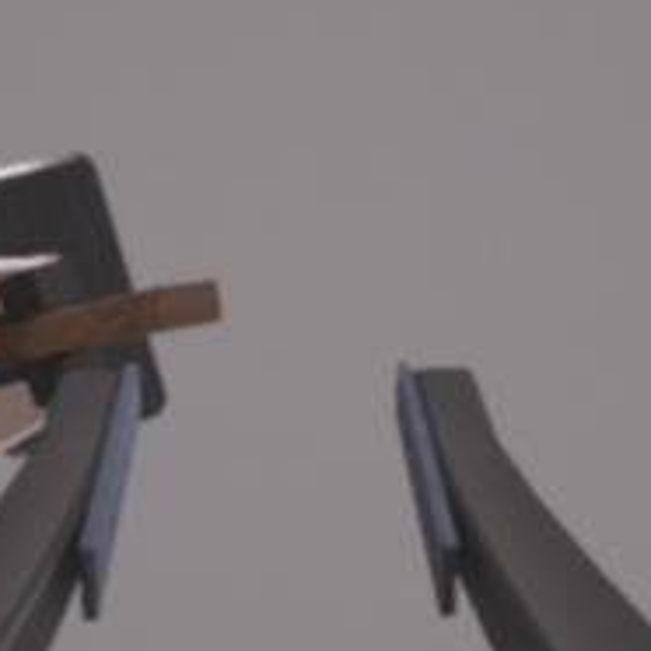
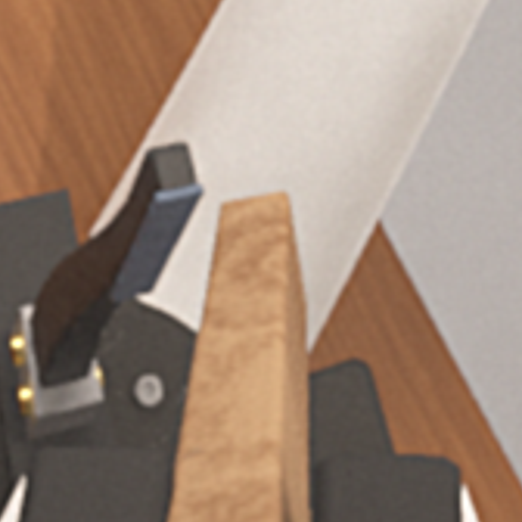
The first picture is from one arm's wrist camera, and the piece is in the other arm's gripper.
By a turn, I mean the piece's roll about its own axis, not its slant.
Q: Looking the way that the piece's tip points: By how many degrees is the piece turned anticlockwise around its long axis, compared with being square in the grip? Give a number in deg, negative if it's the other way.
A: 11
